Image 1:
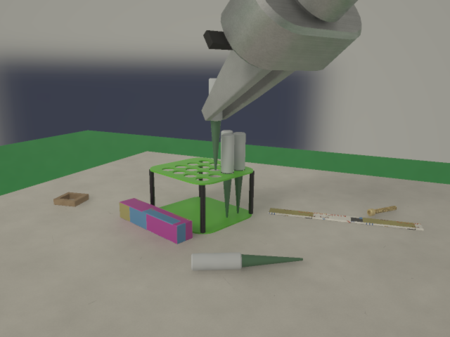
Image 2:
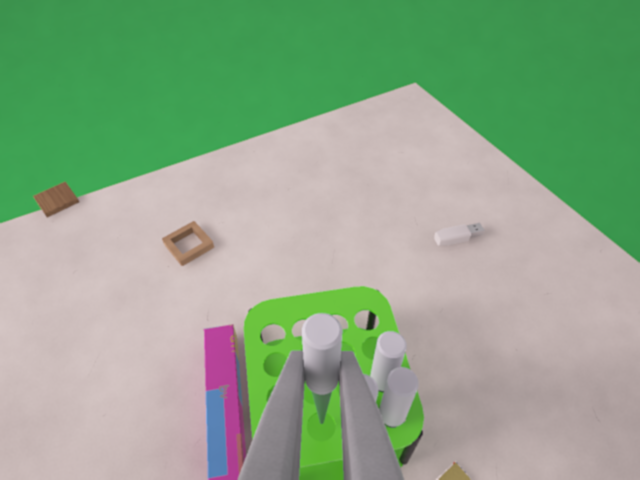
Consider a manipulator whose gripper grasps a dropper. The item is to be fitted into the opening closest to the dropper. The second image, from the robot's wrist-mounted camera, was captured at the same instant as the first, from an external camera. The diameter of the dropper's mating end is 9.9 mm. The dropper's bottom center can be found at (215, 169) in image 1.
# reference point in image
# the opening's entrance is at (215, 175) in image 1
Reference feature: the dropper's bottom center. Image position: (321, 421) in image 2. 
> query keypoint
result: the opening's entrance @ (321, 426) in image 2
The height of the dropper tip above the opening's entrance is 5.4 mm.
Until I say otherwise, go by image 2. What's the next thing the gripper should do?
It's lined up and straight, so guide it straight in.
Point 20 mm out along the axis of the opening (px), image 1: (215, 155)
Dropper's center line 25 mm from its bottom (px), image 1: (215, 144)
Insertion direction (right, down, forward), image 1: [-0.01, 0.97, 0.24]
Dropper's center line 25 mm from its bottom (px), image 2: (321, 401)
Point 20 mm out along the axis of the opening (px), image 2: (321, 411)
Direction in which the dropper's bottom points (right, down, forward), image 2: [0.00, 0.64, 0.77]
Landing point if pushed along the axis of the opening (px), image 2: (321, 425)
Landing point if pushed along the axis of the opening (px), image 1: (215, 175)
